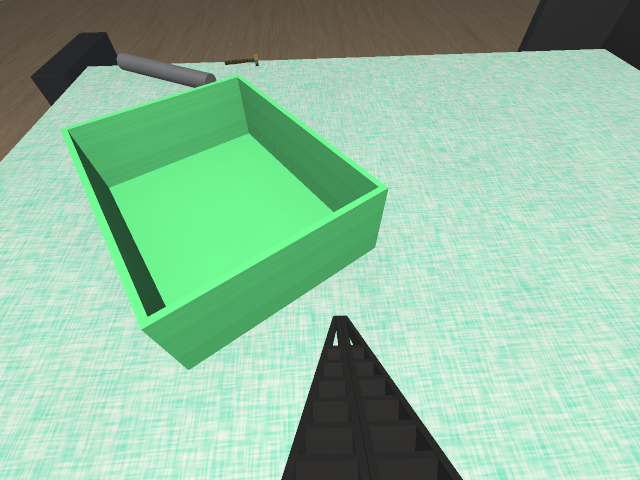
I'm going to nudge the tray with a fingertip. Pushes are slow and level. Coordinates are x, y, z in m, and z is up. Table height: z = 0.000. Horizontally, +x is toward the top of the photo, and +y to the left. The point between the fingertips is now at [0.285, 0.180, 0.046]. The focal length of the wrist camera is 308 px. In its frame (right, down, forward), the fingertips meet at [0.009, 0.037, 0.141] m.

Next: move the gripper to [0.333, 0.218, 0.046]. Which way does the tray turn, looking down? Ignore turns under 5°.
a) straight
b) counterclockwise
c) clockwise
a
